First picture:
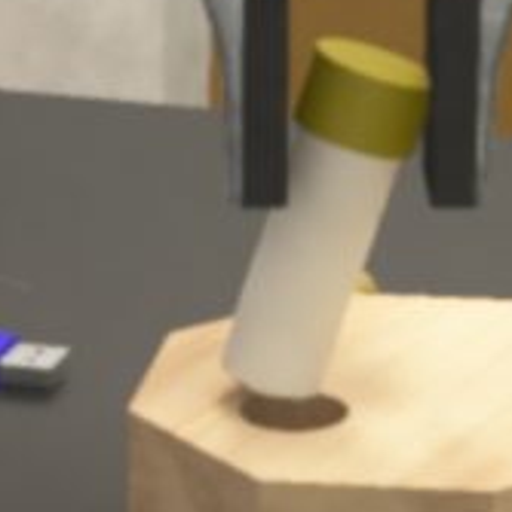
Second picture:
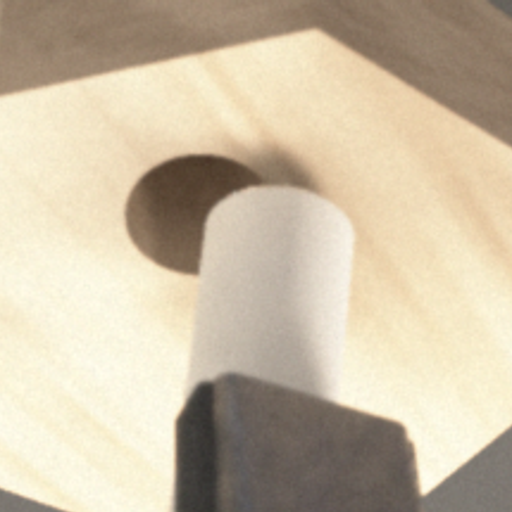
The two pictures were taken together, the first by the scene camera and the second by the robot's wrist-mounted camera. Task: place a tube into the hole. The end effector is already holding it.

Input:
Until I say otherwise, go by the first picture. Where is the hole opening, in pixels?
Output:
(294, 411)

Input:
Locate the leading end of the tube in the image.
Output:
(268, 377)

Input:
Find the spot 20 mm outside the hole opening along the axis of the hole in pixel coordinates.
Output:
(296, 300)

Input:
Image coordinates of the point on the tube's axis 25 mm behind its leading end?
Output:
(313, 247)

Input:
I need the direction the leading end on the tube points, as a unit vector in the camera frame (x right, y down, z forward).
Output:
[-0.33, 0.93, 0.15]

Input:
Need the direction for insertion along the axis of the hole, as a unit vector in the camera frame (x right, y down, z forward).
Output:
[-0.03, 0.98, 0.18]

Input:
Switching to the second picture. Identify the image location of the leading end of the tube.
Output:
(280, 227)

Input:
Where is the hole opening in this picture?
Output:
(199, 217)

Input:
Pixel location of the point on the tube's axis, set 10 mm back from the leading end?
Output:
(272, 296)

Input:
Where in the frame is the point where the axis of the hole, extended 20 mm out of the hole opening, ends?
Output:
(202, 329)

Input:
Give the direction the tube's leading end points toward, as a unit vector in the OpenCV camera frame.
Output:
[0.12, -0.94, 0.32]

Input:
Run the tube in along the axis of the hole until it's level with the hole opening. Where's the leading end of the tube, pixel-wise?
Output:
(279, 213)

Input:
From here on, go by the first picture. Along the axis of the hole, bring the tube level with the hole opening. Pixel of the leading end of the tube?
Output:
(268, 392)

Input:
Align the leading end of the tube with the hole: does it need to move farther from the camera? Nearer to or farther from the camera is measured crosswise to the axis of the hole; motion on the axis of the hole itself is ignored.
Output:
no

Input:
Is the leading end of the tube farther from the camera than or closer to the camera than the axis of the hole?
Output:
farther

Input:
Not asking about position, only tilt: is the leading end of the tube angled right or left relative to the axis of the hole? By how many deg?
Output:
18° left

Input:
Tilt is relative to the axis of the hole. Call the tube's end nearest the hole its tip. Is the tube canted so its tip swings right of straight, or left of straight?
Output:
Left

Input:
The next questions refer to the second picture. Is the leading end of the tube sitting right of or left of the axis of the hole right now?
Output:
right

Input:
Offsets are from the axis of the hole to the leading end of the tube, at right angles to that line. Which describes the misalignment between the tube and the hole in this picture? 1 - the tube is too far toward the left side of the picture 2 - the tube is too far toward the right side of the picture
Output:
2

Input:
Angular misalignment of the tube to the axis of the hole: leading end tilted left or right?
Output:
right

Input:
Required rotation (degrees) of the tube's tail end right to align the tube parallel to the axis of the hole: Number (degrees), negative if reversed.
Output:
+8
